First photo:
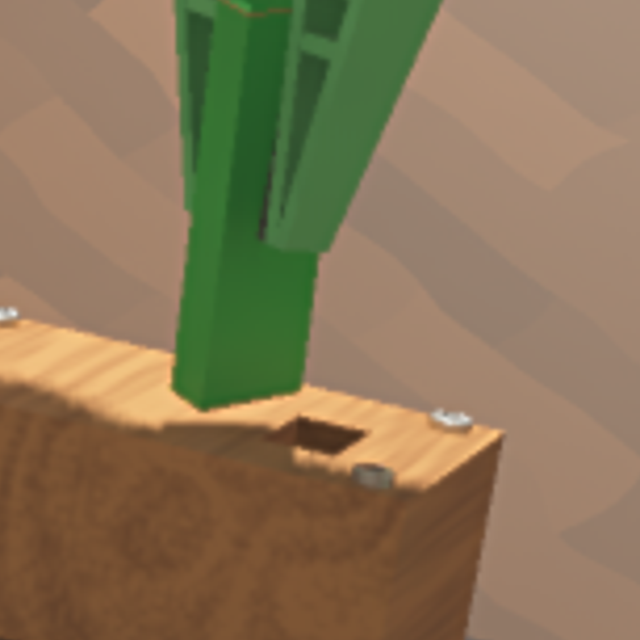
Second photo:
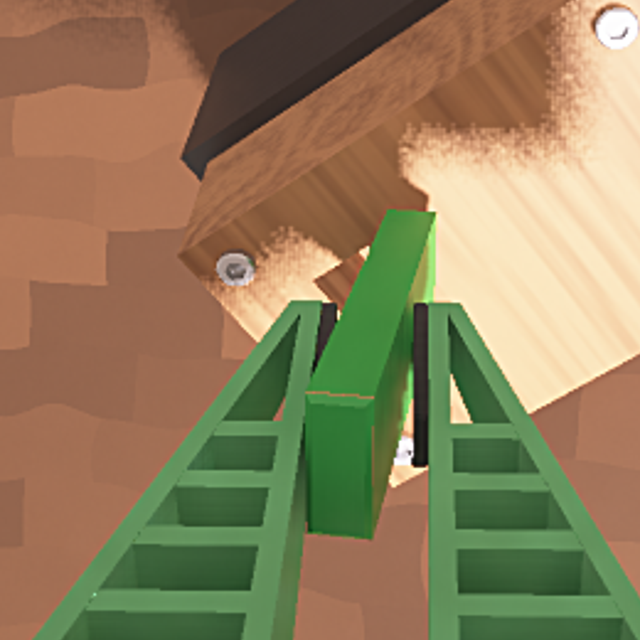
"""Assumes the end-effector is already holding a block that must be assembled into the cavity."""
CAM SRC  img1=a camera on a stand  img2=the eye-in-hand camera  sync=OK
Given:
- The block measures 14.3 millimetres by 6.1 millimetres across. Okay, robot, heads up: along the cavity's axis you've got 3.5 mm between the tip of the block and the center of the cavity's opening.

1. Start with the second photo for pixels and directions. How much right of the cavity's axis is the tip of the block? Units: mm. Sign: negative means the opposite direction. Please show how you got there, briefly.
Tip at [412, 262], cavity at [379, 309]
Gap along the axis ≈ 3.5 mm
Pushed straight in, it lands at [412, 248]
Its miss has a component of 30.2 px right
Scale that way ≈ 7.74 px/mm
Offset = 30.2 / 7.74 = 3.9 mm
=> 3.9

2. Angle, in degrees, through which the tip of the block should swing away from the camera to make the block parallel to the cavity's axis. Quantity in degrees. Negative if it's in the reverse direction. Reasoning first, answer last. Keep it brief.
Tip at [412, 262]
30 mm back along its center line: [372, 373]
If it were straight, that would be at [409, 418]
The difference has a component of 38.7 px closer to the camera
At about 7.77 px/mm, that's 38.7 / 7.77 = 5.0 mm
Its tail end leans asin(5.0 / 30) = 10° that way, so its tip points farther from the camera
=> -10

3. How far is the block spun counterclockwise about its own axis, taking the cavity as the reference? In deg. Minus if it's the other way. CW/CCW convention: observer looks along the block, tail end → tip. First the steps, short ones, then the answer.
Across its tip, its midline runs from [393, 261] to [431, 264]
Matched to the cavity, that would run from [396, 272] to [427, 253]
So it's rolled about 36° clockwise
=> -36

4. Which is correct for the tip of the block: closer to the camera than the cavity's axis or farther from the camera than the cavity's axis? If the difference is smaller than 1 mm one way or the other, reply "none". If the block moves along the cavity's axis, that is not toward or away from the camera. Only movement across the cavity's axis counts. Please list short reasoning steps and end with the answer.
The second photo: tip at [412, 262], cavity at [379, 309]
The first photo: tip at [235, 395], cavity at [316, 435]
Let g be the gap along the axis, d the offset away from the second photo's camera, and s the offset to the right in the second photo
s ≈ 3.9 mm
In the second photo it looks -6.0 mm out along the axis: 0.57 g + 0.82 d - 0.02 s = -6.0
In the first photo it looks 2.8 mm out along the axis: 0.98 g + 0.13 d + 0.16 s = 2.8
Solving: g = 3.5 mm, d = -9.7 mm
=> Closer

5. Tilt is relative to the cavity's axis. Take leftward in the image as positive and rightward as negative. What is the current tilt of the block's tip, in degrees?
-8°
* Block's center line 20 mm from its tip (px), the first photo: [255, 232]
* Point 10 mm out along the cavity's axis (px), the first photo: [332, 351]
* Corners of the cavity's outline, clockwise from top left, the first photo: [258, 439], [298, 415], [373, 432], [334, 457]
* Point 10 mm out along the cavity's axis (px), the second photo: [377, 355]
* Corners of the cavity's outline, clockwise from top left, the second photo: [312, 280], [368, 246], [445, 337], [390, 368]
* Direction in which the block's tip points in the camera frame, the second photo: [0.14, -0.30, 0.94]
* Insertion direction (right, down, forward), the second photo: [0.02, -0.46, 0.89]
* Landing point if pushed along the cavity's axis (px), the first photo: [230, 425]
